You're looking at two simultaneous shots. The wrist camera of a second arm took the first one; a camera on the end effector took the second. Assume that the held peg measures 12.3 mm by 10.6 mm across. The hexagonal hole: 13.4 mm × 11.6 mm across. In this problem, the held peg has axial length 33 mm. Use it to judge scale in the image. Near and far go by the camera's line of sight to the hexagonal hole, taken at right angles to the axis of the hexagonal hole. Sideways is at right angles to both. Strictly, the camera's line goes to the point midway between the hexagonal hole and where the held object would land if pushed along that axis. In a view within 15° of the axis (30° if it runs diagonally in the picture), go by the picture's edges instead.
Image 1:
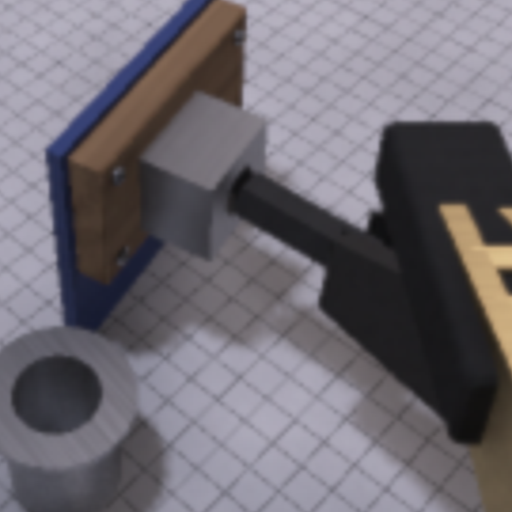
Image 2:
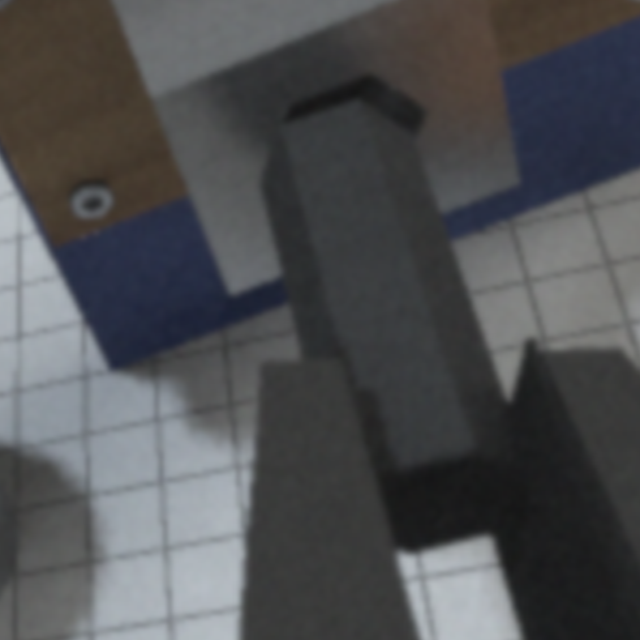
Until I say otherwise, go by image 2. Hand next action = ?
Swing the held peg's tail end 7 degrees right, pivoting on its tip. Shift the held peg 1.3 mm right and 2.2 mm farther from the camera. Then slide it straight in.

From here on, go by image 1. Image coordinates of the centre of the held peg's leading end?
[248, 194]

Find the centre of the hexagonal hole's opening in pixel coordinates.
[239, 190]

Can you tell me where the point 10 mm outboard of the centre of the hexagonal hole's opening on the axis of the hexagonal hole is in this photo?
[278, 207]

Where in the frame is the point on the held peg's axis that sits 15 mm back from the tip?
[304, 226]

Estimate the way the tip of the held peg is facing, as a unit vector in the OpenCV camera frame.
[-0.75, -0.41, 0.51]

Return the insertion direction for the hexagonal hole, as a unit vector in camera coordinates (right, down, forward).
[-0.83, -0.33, 0.46]

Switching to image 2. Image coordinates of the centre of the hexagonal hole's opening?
[345, 143]

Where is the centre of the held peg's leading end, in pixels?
[334, 157]

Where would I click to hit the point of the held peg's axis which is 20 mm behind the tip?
[393, 353]

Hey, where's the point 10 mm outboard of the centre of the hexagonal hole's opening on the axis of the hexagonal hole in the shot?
[388, 224]

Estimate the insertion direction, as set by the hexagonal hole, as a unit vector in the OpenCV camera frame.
[-0.18, -0.69, 0.71]

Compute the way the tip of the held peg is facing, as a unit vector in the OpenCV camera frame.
[-0.07, -0.74, 0.67]

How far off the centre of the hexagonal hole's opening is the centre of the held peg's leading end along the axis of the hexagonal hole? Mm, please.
3.0 mm

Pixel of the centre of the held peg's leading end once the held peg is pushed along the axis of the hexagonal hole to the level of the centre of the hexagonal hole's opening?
[321, 133]

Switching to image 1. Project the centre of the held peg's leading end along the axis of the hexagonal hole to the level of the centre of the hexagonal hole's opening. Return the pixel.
[236, 189]

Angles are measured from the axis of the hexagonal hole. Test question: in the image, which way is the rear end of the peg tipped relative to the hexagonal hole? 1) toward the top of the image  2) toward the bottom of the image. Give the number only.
2

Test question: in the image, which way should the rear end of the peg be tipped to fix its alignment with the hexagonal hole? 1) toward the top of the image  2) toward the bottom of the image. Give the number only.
1
